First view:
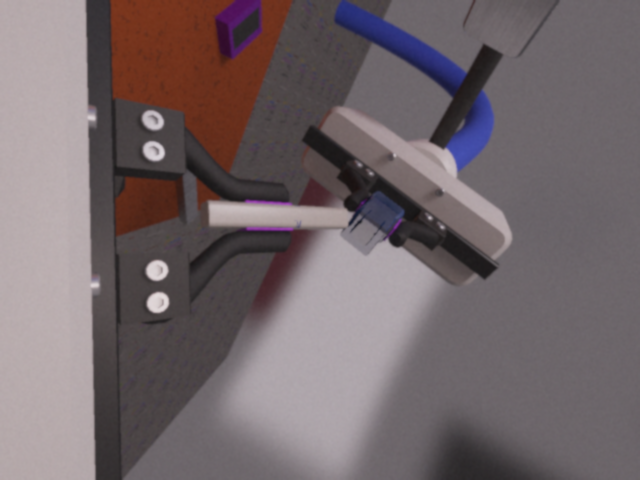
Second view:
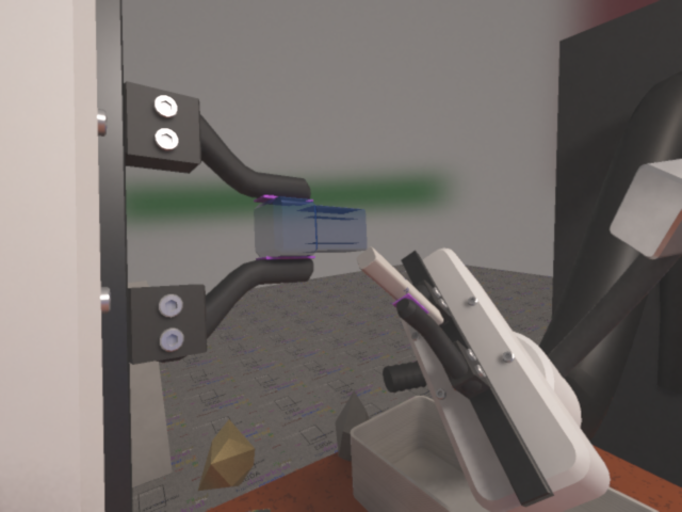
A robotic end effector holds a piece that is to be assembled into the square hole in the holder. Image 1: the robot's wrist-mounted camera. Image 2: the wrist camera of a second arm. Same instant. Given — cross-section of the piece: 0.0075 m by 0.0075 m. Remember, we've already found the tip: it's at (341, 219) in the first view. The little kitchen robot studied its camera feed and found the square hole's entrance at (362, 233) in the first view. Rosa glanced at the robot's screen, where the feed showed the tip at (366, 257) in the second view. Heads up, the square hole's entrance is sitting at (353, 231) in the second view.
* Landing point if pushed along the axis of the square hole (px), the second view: (356, 258)
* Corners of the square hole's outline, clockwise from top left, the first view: (359, 218), (377, 231), (364, 247), (347, 234)

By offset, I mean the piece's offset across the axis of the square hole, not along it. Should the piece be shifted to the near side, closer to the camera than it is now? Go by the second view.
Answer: No

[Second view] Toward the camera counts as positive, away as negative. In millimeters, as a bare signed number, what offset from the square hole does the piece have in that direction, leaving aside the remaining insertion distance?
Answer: 2
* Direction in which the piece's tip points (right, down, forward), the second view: [-0.61, -0.53, -0.59]

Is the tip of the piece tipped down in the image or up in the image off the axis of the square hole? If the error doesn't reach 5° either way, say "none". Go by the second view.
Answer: Up
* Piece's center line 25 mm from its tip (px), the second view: (402, 290)
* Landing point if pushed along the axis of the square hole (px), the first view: (345, 216)
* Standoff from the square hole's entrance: 4 mm

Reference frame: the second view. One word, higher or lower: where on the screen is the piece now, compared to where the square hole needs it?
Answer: lower
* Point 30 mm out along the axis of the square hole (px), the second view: (411, 233)
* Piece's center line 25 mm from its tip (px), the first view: (285, 217)

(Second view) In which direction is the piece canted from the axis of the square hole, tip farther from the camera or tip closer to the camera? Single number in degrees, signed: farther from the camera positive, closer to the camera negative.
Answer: -6
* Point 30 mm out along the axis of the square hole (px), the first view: (336, 259)

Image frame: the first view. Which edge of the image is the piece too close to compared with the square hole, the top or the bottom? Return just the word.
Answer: top

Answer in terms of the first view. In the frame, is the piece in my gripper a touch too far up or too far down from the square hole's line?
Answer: up
